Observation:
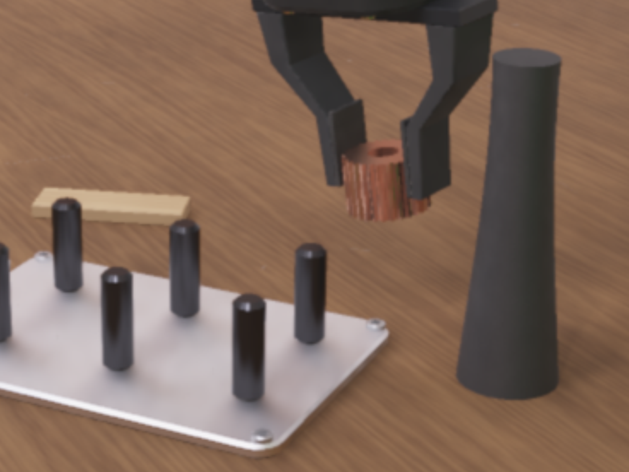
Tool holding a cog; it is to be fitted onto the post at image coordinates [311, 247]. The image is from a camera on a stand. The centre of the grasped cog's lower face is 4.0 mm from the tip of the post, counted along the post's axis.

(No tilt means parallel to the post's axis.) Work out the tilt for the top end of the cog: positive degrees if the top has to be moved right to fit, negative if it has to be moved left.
+7°

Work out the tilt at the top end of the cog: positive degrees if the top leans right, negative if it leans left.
-7°

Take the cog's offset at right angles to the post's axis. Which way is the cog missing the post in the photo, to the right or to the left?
It's missing it to the right.

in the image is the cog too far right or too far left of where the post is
too far right

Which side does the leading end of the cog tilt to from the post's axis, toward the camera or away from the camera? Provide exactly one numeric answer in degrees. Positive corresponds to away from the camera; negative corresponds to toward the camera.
-2

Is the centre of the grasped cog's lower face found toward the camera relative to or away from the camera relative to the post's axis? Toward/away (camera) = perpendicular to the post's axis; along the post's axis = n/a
away

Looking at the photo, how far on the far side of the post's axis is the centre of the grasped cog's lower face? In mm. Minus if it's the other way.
29
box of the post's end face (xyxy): [299, 242, 322, 251]
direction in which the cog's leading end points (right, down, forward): [0.13, 0.94, 0.30]
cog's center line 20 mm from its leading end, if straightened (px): [391, 154]
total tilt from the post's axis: 7°
